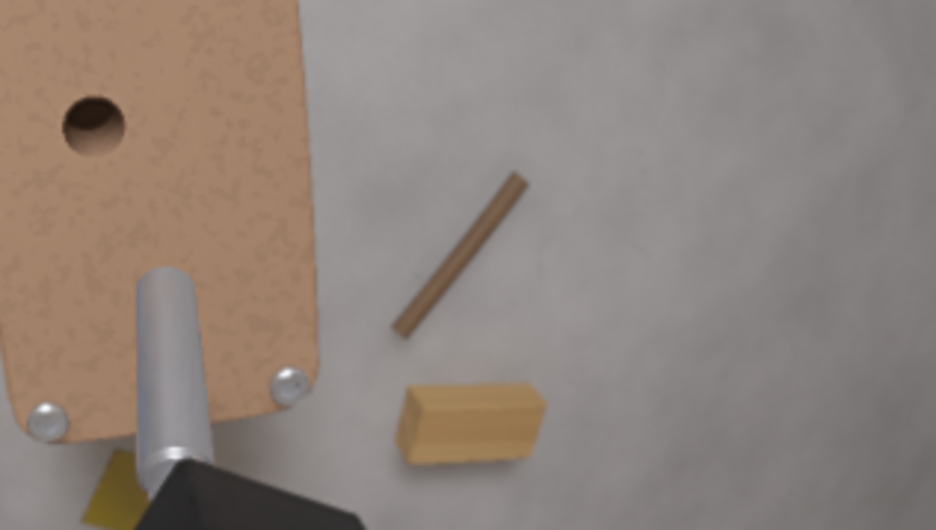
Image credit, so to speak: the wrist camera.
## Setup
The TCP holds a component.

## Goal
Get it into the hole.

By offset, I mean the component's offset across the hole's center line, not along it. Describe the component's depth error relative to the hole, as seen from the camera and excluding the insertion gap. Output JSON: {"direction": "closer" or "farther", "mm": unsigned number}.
{"direction": "farther", "mm": 10.5}

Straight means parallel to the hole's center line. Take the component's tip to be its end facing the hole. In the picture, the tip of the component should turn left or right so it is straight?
left

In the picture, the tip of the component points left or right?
right

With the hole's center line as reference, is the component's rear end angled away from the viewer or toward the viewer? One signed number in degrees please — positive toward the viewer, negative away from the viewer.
-9

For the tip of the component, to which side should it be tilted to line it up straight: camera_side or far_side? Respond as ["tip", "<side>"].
["tip", "far_side"]

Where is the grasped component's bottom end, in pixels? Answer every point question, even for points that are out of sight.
(164, 289)

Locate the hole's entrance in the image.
(94, 126)

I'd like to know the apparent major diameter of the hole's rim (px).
63 px

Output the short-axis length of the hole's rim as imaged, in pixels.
61 px

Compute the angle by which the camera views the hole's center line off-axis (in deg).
14°

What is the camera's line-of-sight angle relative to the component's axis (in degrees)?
34°

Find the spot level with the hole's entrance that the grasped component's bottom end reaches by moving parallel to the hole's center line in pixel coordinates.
(129, 188)
